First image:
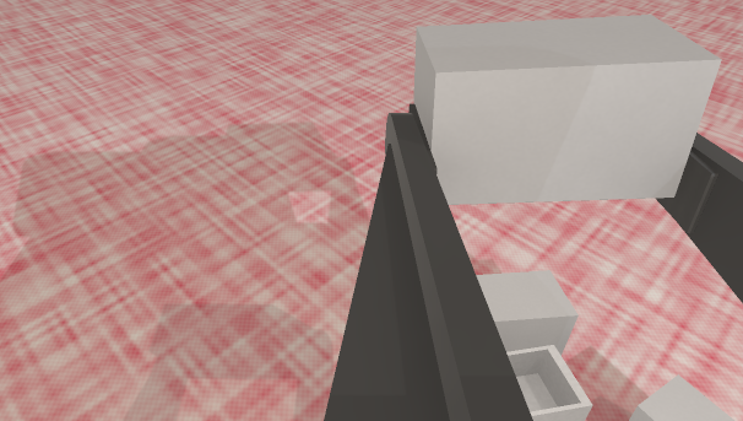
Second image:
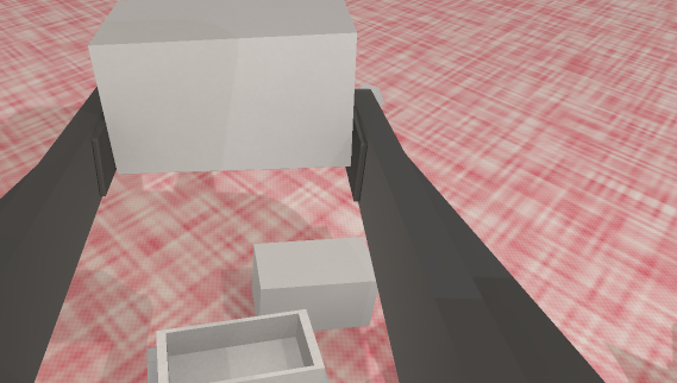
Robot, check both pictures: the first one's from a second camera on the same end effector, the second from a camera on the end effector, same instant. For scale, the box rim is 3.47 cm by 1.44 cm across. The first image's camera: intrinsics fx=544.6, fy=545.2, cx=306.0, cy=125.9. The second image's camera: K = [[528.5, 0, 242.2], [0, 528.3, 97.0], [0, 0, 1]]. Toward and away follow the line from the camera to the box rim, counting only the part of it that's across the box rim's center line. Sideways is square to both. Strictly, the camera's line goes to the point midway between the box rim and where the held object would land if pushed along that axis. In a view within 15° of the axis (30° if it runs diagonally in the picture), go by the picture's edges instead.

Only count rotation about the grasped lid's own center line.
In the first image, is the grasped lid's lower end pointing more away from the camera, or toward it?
away
